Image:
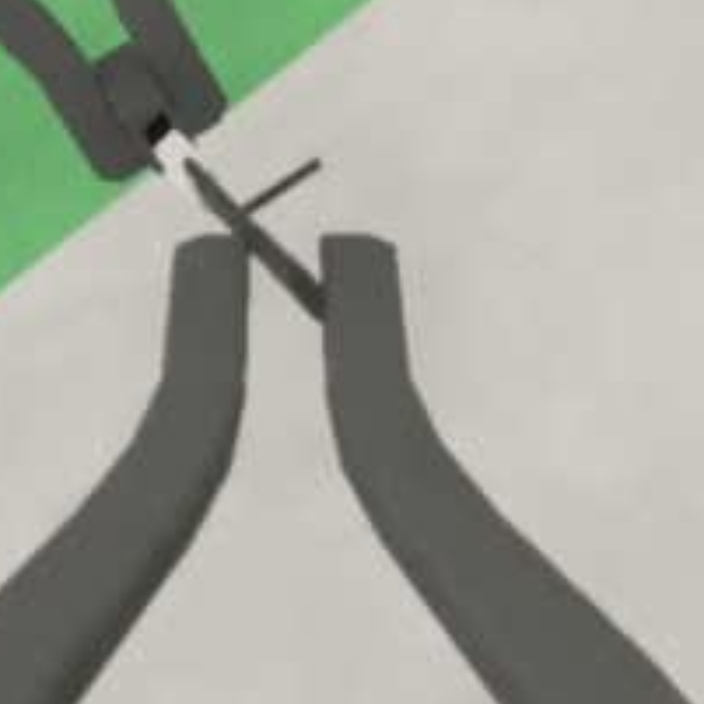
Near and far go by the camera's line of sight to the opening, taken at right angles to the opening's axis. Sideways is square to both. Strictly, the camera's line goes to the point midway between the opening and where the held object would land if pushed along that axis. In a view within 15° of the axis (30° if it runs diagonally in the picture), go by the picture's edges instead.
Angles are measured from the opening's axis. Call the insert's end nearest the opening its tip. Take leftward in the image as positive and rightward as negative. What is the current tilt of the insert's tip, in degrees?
5°
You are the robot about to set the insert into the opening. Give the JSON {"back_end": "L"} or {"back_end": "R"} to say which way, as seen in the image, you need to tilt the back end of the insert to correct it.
{"back_end": "L"}
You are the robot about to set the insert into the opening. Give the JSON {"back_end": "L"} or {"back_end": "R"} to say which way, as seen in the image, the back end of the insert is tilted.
{"back_end": "R"}
